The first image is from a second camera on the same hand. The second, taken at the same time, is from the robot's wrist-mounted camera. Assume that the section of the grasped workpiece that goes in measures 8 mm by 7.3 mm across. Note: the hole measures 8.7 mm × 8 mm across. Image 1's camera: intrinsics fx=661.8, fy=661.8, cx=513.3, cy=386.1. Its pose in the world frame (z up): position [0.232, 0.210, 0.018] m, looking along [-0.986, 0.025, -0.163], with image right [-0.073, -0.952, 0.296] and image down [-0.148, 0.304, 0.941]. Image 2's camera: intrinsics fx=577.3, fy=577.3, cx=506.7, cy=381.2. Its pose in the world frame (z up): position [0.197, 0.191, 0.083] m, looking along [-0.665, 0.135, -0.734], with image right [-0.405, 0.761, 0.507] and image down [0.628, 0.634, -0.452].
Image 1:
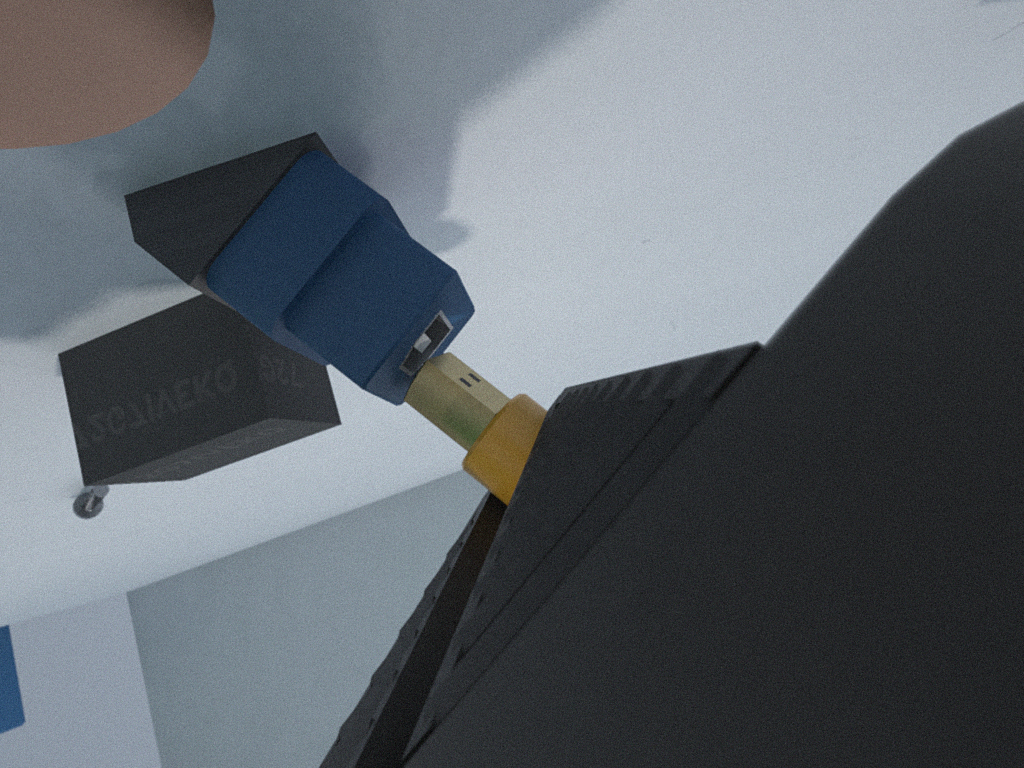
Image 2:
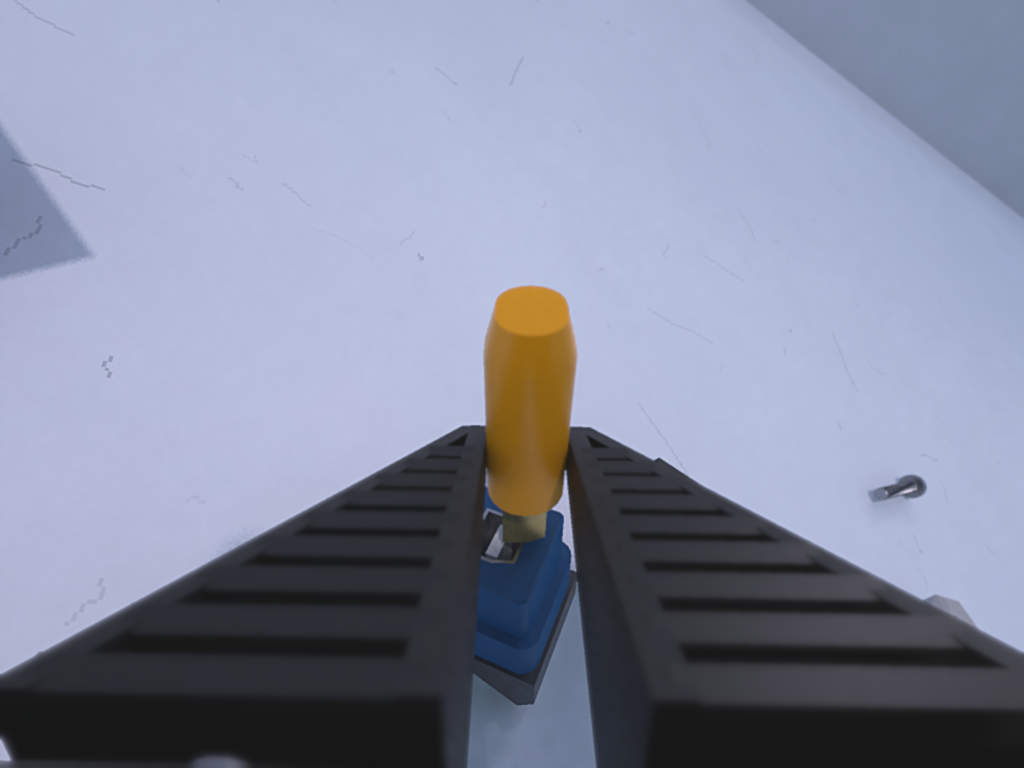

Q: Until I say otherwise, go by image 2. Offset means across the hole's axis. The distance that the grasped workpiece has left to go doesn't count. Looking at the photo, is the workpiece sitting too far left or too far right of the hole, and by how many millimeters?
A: Too far right, 5 mm
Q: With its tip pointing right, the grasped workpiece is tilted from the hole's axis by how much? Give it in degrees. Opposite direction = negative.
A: -1
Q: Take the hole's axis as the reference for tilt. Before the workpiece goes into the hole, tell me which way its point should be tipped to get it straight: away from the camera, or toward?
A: Away
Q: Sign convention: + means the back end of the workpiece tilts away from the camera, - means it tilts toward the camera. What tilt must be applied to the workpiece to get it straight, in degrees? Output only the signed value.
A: -2
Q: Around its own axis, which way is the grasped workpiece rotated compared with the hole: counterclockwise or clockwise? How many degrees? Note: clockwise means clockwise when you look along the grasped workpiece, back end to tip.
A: 23° counterclockwise
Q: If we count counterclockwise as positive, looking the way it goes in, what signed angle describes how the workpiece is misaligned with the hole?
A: 23°
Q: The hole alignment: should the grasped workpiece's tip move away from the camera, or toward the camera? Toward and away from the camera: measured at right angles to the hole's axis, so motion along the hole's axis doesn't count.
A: toward
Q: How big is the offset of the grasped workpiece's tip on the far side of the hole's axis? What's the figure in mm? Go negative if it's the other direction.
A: +2
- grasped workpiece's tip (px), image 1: [424, 375]
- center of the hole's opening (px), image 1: [426, 345]
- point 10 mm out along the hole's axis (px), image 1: [484, 390]
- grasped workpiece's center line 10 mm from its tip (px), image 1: [480, 419]
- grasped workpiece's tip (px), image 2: [523, 523]
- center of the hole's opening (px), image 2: [498, 538]
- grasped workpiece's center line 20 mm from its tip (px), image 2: [526, 447]
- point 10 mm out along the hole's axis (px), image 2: [496, 504]
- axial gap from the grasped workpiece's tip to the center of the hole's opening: 1 mm
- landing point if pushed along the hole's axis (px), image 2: [523, 528]
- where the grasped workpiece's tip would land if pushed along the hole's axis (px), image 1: [416, 369]
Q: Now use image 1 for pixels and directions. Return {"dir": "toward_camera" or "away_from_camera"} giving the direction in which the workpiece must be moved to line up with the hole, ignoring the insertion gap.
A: {"dir": "toward_camera"}
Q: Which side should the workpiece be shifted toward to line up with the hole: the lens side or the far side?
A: the lens side
